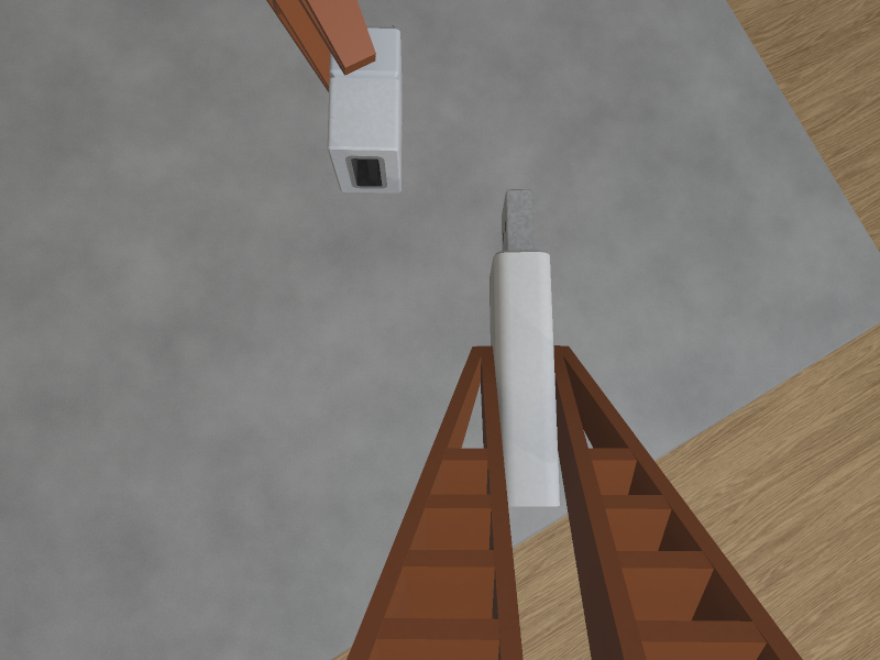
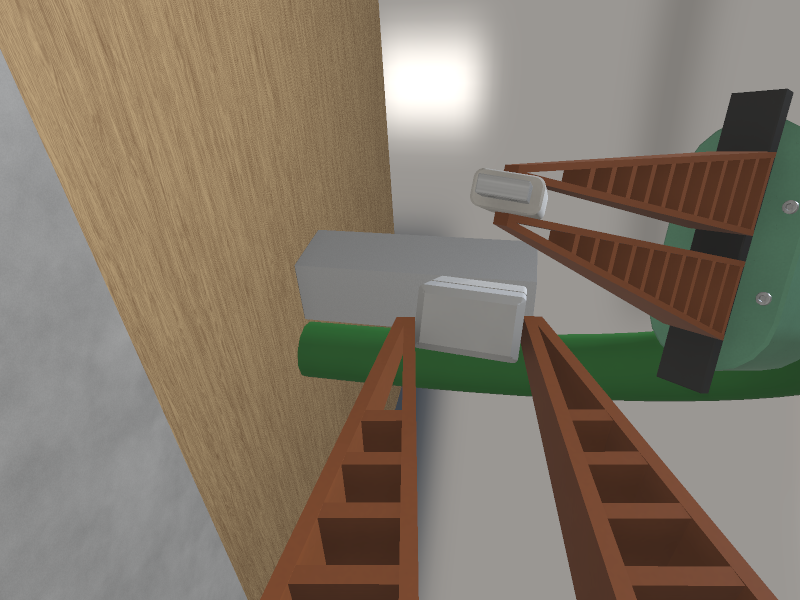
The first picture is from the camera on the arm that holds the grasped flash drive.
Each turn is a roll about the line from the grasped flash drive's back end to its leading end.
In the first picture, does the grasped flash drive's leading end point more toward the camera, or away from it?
Away

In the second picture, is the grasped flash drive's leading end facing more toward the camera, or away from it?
Toward
